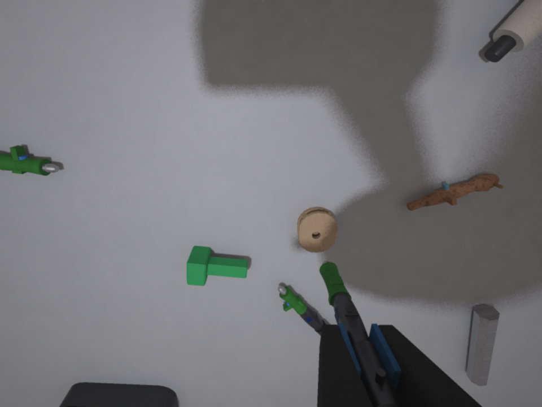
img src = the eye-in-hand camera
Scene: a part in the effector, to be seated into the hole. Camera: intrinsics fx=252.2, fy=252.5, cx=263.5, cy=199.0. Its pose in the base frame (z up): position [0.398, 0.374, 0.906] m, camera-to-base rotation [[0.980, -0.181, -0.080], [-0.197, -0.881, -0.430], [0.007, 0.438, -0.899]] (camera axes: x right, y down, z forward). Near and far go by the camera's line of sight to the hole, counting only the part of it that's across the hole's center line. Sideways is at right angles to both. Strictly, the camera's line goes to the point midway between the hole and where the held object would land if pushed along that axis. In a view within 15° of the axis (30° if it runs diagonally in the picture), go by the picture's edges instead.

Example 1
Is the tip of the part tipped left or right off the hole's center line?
Left

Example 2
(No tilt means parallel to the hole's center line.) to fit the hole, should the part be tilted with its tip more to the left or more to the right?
right

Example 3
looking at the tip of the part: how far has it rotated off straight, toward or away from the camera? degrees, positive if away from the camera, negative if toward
+5.0°

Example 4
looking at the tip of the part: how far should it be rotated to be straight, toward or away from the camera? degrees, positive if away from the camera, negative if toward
-5.0°

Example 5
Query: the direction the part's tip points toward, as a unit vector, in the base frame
[-0.02, -0.09, -1.00]

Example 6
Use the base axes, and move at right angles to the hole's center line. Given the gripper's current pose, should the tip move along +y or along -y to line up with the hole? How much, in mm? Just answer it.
1.5 mm +y

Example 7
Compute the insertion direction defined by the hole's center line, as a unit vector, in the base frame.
[0.00, 0.00, -1.00]

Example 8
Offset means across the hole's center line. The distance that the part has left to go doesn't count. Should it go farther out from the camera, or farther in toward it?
Farther in toward the camera, 1.6 mm.

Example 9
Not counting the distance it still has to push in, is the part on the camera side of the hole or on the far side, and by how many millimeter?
On the far side, 1.6 mm.
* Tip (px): [325, 263]
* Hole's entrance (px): [316, 235]
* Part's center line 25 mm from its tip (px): [337, 292]
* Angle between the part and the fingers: 0.0°
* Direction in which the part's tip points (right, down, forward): [-0.01, -0.35, 0.94]
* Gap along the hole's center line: 27.1 mm
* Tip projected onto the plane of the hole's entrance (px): [316, 237]
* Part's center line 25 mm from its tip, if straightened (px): [337, 295]
